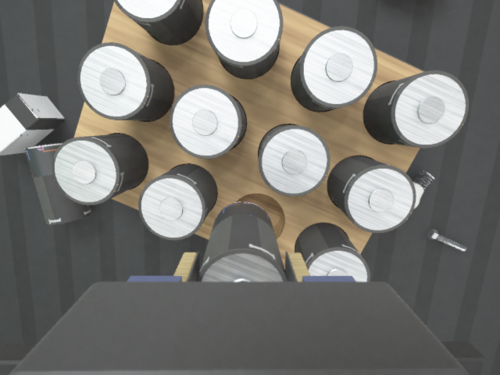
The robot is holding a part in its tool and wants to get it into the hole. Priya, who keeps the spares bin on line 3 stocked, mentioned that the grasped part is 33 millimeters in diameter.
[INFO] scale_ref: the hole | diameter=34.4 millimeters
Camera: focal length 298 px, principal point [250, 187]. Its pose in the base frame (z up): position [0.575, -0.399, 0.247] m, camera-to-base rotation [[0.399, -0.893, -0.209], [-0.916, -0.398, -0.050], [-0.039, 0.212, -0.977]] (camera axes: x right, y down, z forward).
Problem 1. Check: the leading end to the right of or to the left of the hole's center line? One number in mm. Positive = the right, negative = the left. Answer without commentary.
-7
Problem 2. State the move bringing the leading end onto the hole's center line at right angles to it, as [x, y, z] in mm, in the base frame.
[2.8, -6.8, 0.0]
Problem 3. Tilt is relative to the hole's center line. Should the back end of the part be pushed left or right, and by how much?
Left, 3°
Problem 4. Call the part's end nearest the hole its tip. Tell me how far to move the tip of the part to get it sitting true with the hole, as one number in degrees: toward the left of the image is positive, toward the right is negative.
-3°
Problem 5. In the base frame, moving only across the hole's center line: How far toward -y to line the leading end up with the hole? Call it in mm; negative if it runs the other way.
7
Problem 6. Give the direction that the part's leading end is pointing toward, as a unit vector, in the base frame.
[-0.02, 0.06, -1.00]
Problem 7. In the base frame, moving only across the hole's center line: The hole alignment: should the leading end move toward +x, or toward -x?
+x
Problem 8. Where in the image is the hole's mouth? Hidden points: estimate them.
[256, 220]
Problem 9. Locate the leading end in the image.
[242, 230]
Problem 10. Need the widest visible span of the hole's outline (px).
57
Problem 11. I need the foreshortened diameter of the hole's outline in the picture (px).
54
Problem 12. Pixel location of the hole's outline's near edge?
[259, 193]
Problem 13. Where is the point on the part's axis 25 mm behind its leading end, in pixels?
[242, 249]
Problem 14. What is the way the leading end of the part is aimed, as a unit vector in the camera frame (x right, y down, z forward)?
[-0.02, -0.22, 0.98]
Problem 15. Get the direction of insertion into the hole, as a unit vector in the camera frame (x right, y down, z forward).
[0.04, -0.21, 0.98]
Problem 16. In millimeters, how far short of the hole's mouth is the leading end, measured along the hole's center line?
17 mm
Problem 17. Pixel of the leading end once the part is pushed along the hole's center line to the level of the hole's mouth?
[244, 220]
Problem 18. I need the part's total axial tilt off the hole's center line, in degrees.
3
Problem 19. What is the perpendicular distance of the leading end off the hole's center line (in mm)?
7
